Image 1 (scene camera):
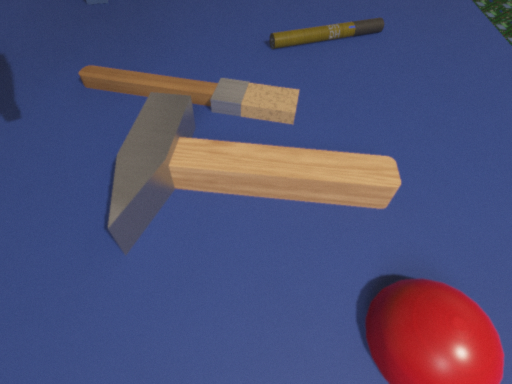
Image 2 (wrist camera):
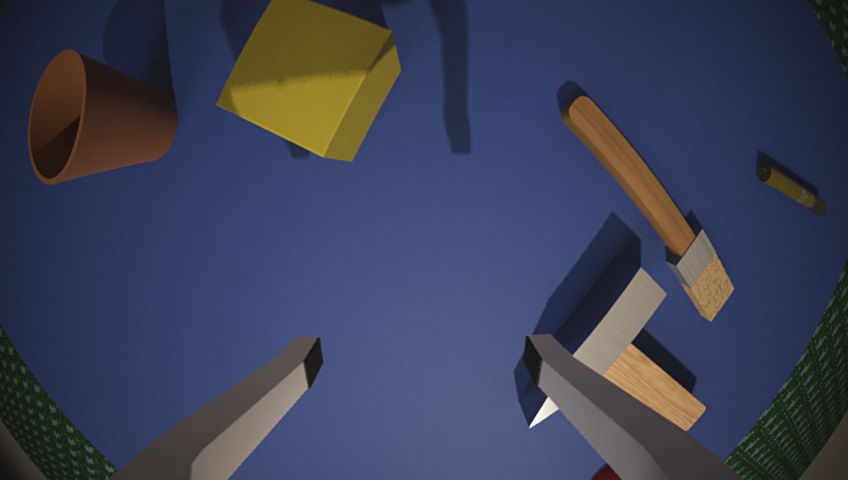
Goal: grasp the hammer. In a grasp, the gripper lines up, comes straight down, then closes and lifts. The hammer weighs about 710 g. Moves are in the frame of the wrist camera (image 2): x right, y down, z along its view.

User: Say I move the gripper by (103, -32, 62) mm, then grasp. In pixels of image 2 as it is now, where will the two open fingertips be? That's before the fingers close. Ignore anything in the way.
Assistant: (542, 256) and (650, 253)

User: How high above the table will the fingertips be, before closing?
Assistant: 15 mm

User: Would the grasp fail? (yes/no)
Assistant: yes
